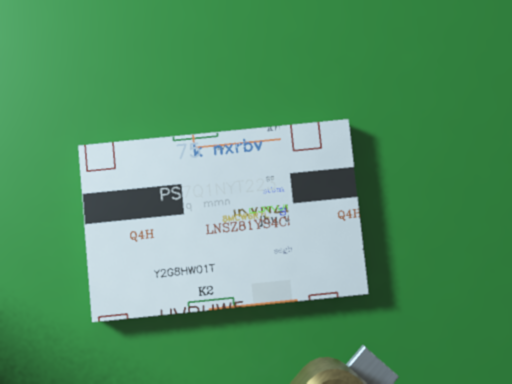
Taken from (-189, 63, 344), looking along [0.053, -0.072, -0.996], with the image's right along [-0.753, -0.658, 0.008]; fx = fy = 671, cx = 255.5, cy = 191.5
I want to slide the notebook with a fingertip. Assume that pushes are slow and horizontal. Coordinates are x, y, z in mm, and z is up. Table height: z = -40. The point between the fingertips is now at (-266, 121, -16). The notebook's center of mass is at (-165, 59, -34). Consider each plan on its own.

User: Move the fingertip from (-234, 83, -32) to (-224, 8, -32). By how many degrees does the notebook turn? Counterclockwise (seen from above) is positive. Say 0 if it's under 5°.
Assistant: 25

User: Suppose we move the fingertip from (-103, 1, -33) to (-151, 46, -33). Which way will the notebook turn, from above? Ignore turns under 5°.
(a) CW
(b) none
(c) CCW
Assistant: b

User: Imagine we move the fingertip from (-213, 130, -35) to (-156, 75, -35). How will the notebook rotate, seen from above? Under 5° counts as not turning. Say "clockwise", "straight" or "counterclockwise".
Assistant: clockwise

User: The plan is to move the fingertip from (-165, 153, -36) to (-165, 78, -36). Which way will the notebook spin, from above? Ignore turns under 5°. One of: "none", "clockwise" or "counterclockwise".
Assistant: clockwise
